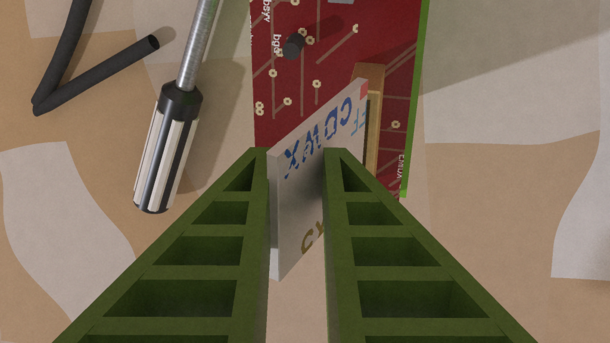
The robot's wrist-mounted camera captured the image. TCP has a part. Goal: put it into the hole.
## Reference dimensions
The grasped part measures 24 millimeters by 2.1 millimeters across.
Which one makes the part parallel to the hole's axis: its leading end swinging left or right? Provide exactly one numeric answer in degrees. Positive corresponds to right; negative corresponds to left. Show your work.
Leading end at (359, 135)
30 mm back along its center line: (279, 215)
If it were straight, that would be at (339, 229)
The difference has a component of 61.9 px left
At about 6.48 px/mm, that's 61.9 / 6.48 = 9.6 mm
Its rear end leans asin(9.6 / 30) = 19° that way, so its leading end points right
Answer: -19

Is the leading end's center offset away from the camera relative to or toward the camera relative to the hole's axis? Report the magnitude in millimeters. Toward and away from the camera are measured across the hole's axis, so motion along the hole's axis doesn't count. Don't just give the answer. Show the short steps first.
Leading end at (359, 135), hole at (359, 155)
Gap along the axis ≈ 1.5 mm
Pushed straight in, it lands at (360, 132)
Its miss has a component of 23.0 px toward the camera
Scale that way ≈ 4.42 px/mm
Offset = 23.0 / 4.42 = 5.2 mm
Answer: Toward, 5.2 mm

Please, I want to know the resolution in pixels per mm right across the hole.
5.0

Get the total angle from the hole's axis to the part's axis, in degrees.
19°
